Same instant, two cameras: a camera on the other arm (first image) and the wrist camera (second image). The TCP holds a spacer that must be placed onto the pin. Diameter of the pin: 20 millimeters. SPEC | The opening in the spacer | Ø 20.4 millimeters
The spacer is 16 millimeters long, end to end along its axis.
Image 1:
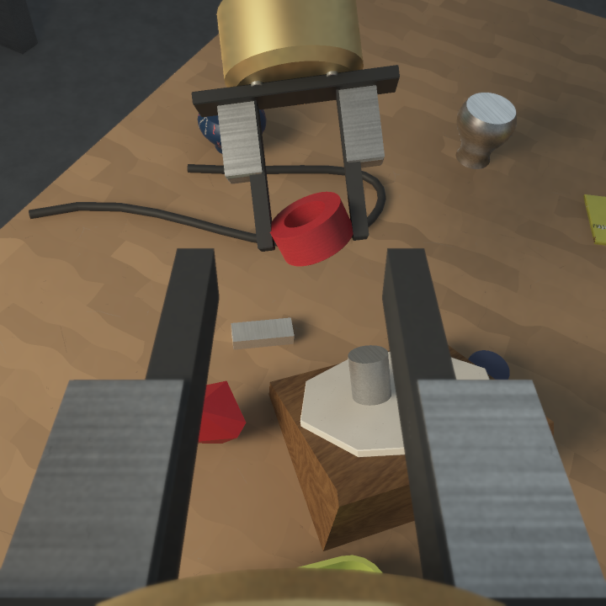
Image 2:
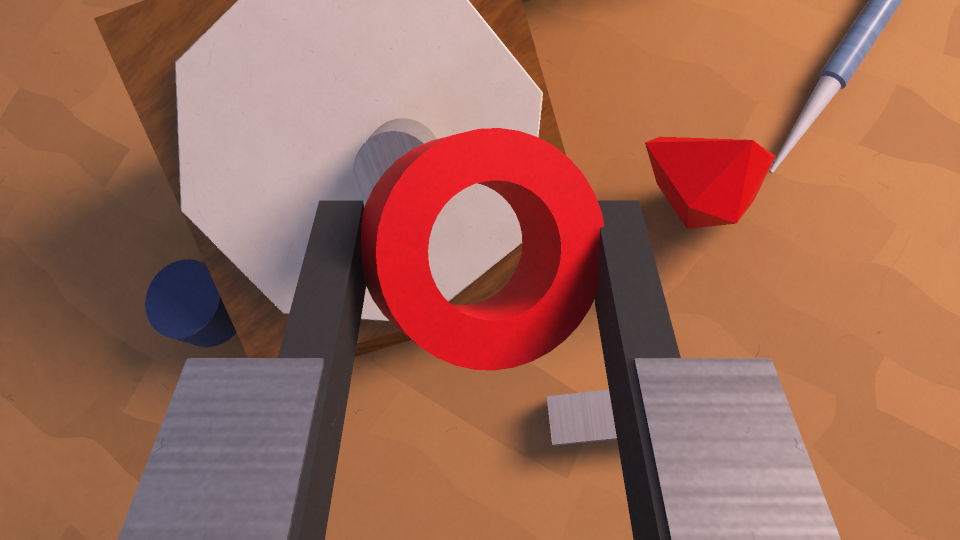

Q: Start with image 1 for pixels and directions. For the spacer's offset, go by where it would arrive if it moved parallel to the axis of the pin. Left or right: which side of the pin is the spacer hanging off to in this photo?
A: left

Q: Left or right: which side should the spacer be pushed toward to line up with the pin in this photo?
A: right

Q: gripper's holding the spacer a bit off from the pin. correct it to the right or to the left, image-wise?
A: to the right

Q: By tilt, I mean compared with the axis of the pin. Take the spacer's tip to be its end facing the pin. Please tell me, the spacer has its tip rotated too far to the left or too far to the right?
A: Too far to the right.

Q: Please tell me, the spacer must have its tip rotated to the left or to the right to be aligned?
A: To the left.

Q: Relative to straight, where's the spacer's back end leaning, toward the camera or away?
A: It's leaning toward the camera.

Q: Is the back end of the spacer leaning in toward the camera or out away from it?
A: toward
